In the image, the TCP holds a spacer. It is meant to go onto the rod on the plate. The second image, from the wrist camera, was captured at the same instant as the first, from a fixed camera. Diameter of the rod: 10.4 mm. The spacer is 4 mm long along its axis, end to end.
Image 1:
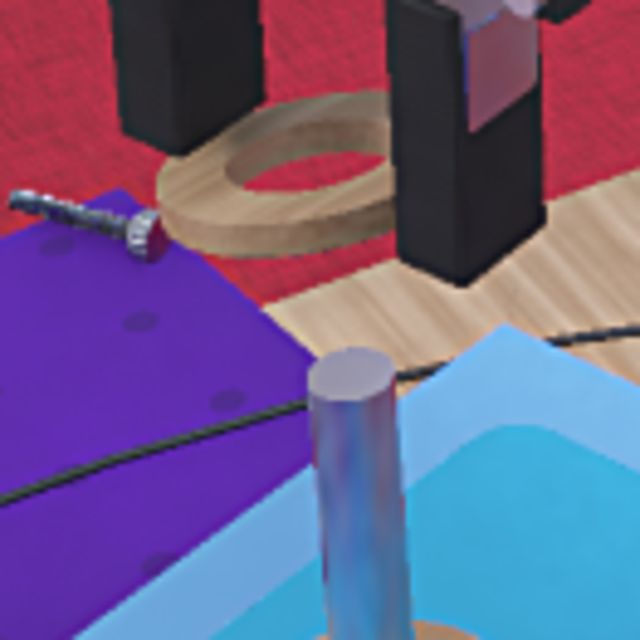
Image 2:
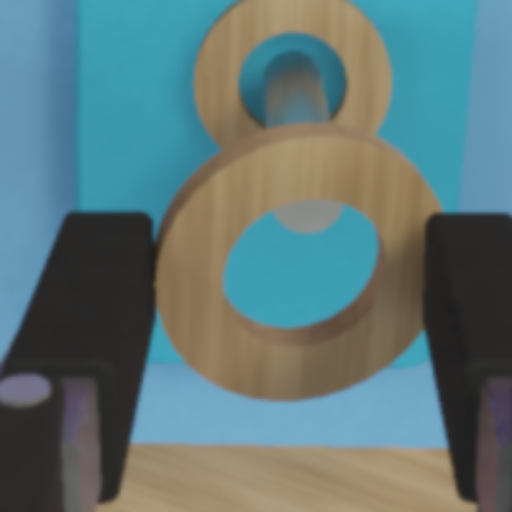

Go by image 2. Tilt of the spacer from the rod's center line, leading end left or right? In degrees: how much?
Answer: 10 deg left
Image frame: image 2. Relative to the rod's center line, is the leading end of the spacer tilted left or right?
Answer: left
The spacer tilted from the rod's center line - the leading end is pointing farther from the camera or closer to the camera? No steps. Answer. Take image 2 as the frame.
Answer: closer
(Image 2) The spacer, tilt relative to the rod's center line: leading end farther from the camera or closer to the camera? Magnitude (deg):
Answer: 6 deg closer
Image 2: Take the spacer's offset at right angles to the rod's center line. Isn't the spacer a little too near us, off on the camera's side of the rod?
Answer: Yes
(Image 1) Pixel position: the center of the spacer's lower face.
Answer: (317, 189)
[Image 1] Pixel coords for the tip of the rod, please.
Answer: (350, 374)
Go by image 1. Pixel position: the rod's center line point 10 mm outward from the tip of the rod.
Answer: (345, 305)
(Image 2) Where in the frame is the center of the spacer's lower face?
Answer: (298, 256)
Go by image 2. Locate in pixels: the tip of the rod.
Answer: (307, 199)
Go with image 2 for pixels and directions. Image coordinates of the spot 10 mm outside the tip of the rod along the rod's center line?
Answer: (311, 228)
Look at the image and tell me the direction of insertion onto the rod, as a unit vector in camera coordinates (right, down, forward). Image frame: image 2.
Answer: [-0.05, -0.31, 0.95]
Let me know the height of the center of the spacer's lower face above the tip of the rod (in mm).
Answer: 31
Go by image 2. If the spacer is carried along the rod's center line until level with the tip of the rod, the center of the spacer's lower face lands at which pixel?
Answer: (288, 162)
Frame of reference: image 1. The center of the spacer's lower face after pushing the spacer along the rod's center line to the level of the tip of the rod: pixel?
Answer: (335, 406)
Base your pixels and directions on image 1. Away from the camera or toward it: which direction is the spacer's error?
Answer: Toward the camera.
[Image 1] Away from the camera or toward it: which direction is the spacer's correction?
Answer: Away from the camera.
